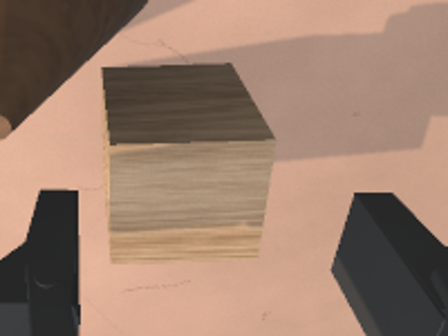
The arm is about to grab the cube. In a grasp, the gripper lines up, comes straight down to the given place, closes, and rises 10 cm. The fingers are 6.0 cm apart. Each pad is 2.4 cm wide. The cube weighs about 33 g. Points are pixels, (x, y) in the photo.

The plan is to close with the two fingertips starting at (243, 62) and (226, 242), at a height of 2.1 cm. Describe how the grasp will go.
It's held firmly, and lifts cleanly.
